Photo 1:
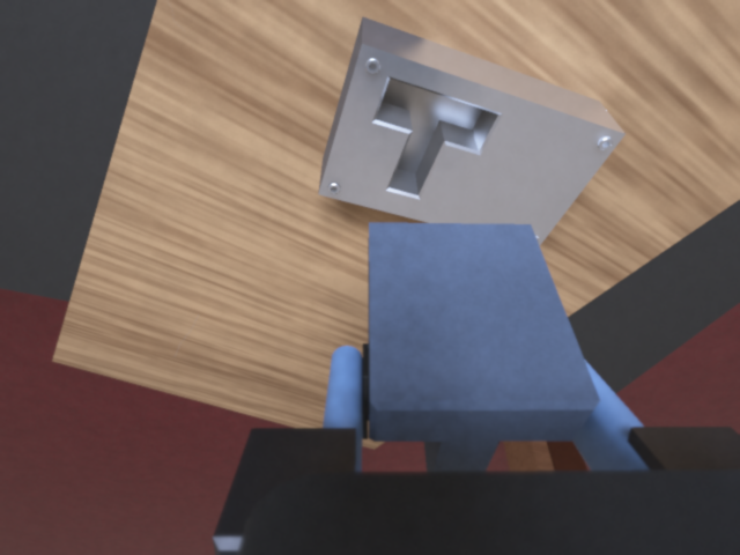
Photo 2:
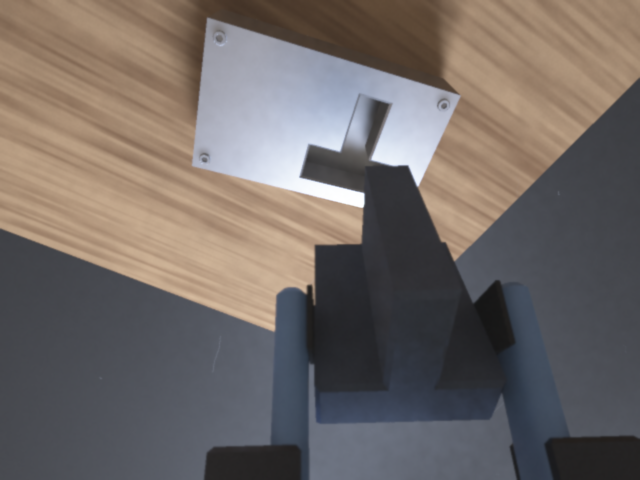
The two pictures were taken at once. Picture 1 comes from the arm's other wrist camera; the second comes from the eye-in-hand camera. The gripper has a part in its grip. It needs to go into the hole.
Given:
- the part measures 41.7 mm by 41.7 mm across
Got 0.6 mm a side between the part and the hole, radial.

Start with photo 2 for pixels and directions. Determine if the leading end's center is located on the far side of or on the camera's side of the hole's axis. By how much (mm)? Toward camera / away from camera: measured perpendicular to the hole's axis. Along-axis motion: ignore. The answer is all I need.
Camera's side, 2 mm
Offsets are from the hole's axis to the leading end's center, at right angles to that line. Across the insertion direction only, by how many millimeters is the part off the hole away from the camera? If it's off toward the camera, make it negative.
-2 mm
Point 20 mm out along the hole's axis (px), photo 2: (363,165)
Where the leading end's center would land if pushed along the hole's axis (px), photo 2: (361,141)
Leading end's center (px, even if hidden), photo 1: (439,277)
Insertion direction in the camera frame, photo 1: [-0.02, -0.71, 0.70]
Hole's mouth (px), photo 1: (423,149)
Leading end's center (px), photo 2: (381,225)
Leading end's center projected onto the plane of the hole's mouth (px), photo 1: (420,154)
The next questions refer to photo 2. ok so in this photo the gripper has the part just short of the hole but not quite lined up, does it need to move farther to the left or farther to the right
farther to the left
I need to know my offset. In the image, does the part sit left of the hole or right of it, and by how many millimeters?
Right of it, 1 mm
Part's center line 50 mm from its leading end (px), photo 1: (465,443)
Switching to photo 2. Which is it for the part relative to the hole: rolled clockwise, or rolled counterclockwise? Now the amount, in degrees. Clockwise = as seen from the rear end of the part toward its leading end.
Counterclockwise, 17°
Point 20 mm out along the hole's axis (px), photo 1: (428,178)
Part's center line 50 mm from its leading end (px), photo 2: (412,357)
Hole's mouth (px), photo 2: (358,146)
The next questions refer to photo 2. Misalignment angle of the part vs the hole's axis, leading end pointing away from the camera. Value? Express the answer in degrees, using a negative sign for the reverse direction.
0
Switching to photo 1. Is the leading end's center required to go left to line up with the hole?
No
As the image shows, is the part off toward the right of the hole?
No
